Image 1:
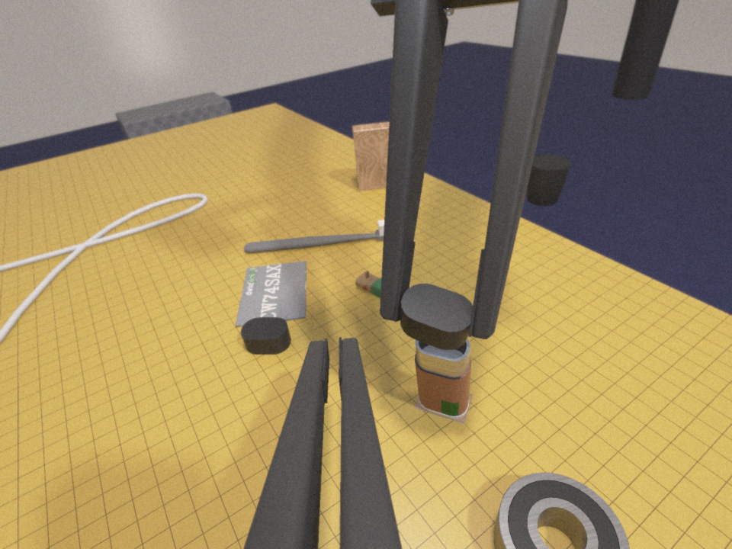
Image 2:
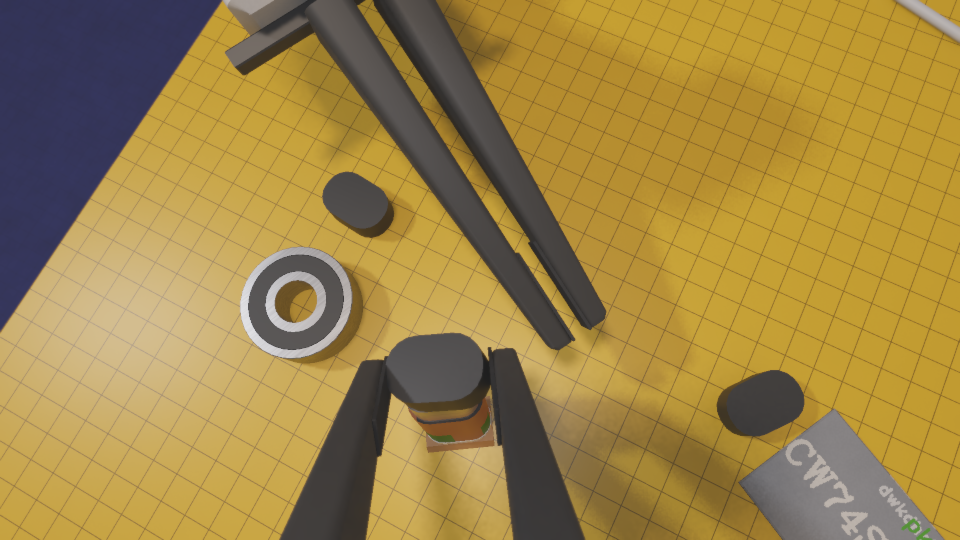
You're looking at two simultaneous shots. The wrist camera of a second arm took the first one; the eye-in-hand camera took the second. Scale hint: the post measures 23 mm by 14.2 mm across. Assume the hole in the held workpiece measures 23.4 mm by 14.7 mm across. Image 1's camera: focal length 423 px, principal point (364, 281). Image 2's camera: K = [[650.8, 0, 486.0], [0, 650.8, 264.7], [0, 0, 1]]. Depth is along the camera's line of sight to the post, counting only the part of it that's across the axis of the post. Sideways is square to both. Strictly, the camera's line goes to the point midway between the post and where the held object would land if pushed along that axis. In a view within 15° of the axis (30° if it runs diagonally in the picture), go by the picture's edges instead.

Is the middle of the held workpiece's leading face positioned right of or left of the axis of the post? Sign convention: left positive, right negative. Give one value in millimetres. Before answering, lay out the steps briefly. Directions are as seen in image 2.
Leading end at (445, 378), post at (439, 387)
Gap along the axis ≈ 11.1 mm
Pushed straight on, it lands at (449, 387)
Its miss has a component of 9.5 px right
Scale that way ≈ 3.27 px/mm
Offset = 9.5 / 3.27 = 2.9 mm
=> -2.9

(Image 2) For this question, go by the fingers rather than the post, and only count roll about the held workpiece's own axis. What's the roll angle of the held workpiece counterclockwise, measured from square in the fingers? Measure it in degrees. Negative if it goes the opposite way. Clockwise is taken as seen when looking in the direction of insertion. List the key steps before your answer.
Across its leading end, its midline runs from (444, 411) to (445, 346)
Square in the fingers, that would run from (446, 410) to (443, 347)
So it's rolled about 4° clockwise
=> -4

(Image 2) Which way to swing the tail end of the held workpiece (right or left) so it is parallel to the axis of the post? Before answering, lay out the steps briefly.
Leading end at (445, 378)
10 mm back along its center line: (436, 369)
If it were straight, that would be at (440, 369)
The difference has a component of 3.9 px left
At about 3.61 px/mm, that's 3.9 / 3.61 = 1.1 mm
Its tail end leans asin(1.1 / 10) = 6° that way, so its leading end points right
=> Right

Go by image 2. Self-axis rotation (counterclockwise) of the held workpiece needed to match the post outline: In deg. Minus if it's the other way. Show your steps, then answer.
Across its leading end, its midline runs from (444, 411) to (445, 346)
Matched to the post, that would run from (447, 410) to (443, 347)
So it's rolled about 4° clockwise
=> 4

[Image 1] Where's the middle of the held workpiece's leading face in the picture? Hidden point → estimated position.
(434, 325)

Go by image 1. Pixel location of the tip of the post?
(442, 343)

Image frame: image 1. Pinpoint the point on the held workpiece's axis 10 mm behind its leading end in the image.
(436, 311)

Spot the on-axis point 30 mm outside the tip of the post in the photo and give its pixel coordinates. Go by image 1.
(441, 298)

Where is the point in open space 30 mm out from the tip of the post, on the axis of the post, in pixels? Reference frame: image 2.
(423, 360)

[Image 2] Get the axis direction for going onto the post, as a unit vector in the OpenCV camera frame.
[0.08, 0.41, 0.91]

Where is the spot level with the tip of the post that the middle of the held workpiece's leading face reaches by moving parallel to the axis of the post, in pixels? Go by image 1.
(434, 341)

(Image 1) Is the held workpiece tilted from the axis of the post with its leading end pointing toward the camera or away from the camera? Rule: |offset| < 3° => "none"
none

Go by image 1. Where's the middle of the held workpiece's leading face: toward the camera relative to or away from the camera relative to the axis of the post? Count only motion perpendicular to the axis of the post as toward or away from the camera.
Away

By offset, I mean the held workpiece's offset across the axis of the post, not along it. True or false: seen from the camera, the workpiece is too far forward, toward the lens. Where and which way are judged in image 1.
False

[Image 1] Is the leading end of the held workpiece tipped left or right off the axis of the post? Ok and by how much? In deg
Left, 7°

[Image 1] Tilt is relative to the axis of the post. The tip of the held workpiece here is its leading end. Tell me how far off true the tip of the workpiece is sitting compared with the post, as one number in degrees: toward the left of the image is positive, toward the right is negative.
7°
